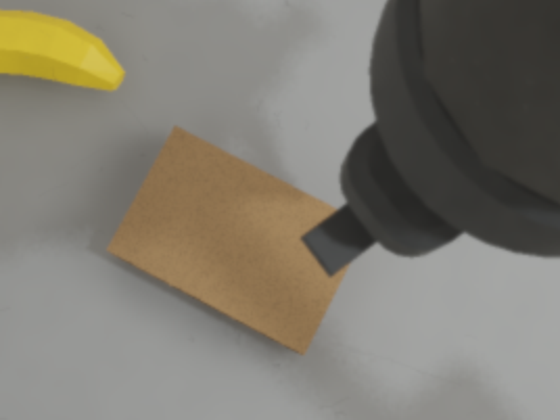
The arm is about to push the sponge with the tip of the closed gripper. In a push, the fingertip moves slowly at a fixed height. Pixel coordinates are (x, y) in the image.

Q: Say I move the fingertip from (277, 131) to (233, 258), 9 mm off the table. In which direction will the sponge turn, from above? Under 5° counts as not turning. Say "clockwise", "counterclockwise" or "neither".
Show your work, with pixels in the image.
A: In the image, it goes mostly down.
The center of mass is at (238, 240).
The push's line passes through the center of mass.
Pushing down, through the center of mass, slides it with almost no turn.
Answer: neither
